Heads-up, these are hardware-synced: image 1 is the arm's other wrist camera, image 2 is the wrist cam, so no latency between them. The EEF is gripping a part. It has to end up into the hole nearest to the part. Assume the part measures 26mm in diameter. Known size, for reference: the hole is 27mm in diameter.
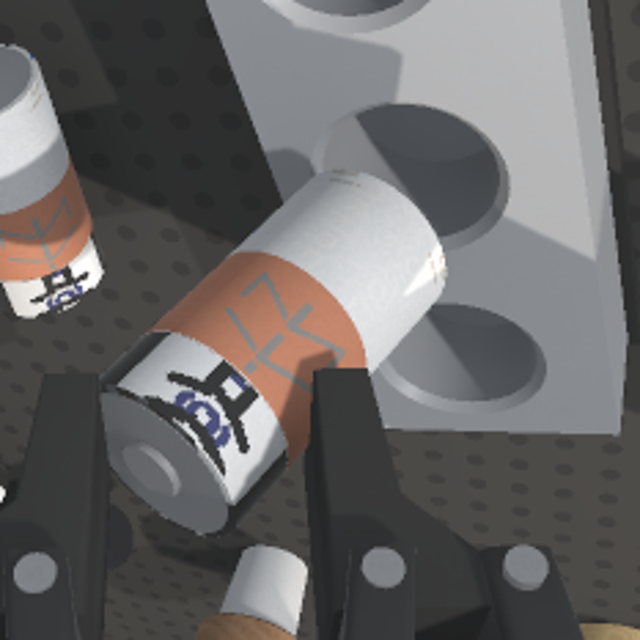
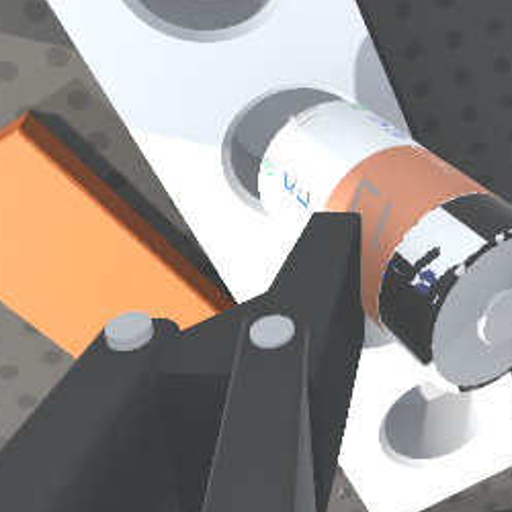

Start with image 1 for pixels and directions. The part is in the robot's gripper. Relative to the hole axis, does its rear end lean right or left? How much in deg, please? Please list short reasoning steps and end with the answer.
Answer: Tip at (370, 242)
50 mm back along its center line: (154, 464)
If it were straight, that would be at (290, 526)
The difference has a component of 149.6 px left
At about 7.98 px/mm, that's 149.6 / 7.98 = 18.7 mm
Its rear end leans asin(18.7 / 50) = 22° that way, so its tip points right
Answer: 22° left
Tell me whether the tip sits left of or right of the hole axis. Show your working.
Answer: Tip at (370, 242), hole at (407, 182)
Gap along the axis ≈ 11.0 mm
Pushed straight in, it lands at (384, 192)
Its miss has a component of 19.6 px left
Scale that way ≈ 6.56 px/mm
Offset = 19.6 / 6.56 = 3.0 mm
Answer: left
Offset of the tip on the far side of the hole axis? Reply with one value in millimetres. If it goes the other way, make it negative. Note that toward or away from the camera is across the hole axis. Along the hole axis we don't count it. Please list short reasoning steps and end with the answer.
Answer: Image 1: tip at (370, 242), hole at (407, 182)
Image 2: tip at (324, 166), hole at (302, 154)
Let g be the gap along the axis, d the offset away from image 1's camera, and s the offset to the right in image 1
s ≈ -3.0 mm
In image 1 it looks 9.8 mm out along the axis: 0.68 g + 0.74 d + 0.01 s = 9.8
In image 2 it looks 3.0 mm out along the axis: 0.47 g - 0.87 d - 0.16 s = 3.0
Solving: g = 11.1 mm, d = 3.1 mm
Answer: 3.1
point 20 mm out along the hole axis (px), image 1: (382, 276)
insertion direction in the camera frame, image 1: [0.29, -0.75, 0.59]
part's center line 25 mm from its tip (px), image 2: (400, 229)
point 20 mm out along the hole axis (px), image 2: (313, 207)
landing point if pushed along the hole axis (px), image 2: (318, 139)
